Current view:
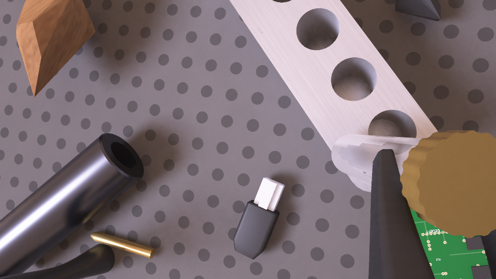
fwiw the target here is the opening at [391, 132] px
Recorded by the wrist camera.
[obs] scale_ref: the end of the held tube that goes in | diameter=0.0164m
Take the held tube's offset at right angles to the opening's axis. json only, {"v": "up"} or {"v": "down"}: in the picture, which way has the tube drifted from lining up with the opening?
{"v": "down"}
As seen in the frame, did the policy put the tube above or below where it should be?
Below
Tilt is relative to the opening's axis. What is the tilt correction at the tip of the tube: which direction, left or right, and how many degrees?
Right, 14.0°
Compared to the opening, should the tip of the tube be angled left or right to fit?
Right.
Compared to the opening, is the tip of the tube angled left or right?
Left.
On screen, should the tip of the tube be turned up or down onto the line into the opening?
down
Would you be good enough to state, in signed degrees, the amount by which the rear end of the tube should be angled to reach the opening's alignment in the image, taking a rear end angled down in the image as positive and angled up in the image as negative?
-5.2°
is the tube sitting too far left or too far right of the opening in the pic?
too far left
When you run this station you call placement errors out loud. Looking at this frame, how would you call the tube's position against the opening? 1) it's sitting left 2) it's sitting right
1
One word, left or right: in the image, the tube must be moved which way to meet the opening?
right
